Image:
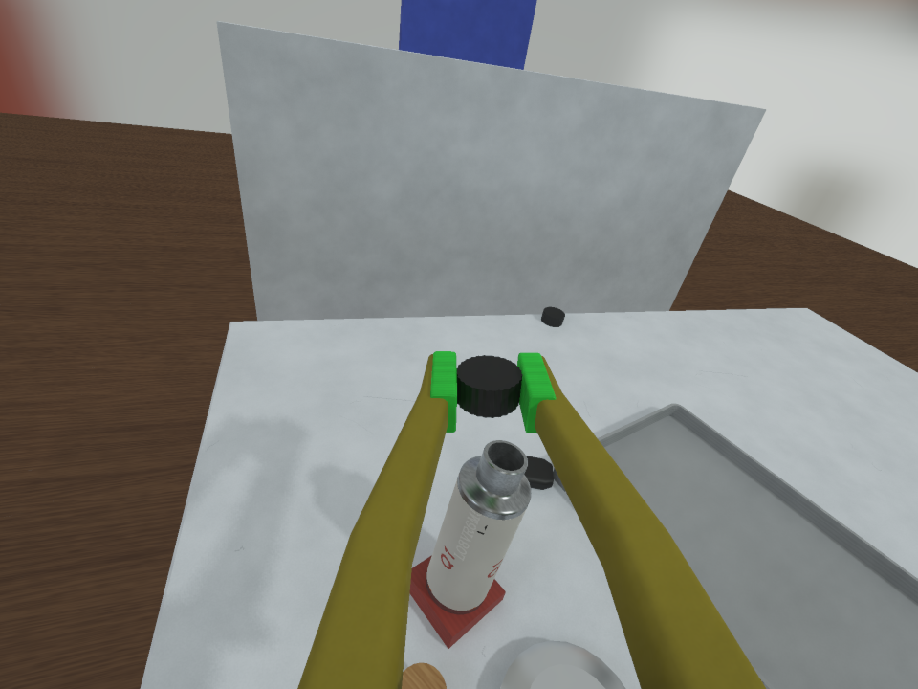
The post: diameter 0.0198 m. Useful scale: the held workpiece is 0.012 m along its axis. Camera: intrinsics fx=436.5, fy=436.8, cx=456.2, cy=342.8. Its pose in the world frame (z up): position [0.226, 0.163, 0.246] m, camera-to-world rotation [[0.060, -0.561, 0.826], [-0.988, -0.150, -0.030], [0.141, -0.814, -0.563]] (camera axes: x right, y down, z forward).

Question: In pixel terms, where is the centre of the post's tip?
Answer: [505, 456]
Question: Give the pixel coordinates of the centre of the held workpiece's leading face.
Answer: [487, 397]
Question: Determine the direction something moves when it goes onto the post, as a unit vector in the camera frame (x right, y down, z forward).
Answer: [-0.23, 0.84, 0.49]
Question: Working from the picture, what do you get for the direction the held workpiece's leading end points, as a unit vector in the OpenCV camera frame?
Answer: [-0.02, 0.88, 0.48]
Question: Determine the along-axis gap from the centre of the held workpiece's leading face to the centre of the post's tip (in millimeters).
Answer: 29 mm
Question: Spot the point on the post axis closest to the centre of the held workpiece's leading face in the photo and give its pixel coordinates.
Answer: [526, 404]
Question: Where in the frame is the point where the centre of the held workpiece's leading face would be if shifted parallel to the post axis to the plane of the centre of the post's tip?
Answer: [469, 450]
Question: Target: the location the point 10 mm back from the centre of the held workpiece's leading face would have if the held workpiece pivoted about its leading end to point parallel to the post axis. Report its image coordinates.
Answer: [494, 377]
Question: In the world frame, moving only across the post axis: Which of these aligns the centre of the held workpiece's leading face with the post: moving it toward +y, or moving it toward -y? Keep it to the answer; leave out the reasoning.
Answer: -y
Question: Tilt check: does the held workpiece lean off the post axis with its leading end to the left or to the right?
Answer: right
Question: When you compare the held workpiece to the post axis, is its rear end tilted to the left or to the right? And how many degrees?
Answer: left, 12°
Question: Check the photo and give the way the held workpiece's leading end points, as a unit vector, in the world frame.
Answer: [-0.09, -0.12, -0.99]
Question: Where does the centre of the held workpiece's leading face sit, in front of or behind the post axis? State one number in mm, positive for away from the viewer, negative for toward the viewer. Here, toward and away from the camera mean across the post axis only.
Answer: -5
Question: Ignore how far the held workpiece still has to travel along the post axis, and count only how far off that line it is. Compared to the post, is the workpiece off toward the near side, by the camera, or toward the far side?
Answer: Toward the near side, 5 mm.
